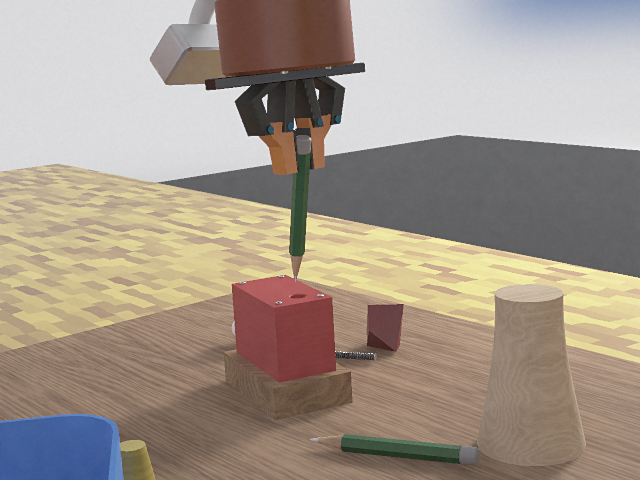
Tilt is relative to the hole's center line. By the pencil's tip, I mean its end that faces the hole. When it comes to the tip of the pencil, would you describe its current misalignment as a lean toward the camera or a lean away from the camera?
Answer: Away
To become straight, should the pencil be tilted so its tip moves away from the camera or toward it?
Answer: It should be tilted so its tip moves toward the camera.
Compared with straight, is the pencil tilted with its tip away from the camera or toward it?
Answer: It's tilted with its tip away from the camera.
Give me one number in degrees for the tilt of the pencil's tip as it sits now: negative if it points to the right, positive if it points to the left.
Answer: +5.9°
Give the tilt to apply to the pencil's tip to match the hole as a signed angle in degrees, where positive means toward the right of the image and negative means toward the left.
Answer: +5.9°
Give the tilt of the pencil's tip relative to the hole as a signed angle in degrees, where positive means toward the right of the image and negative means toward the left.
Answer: -5.9°
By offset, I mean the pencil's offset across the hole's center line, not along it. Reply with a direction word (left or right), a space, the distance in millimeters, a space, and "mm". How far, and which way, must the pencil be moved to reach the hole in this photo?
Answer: right 1.2 mm
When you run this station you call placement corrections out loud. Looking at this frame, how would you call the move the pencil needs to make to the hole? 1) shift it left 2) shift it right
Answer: 2
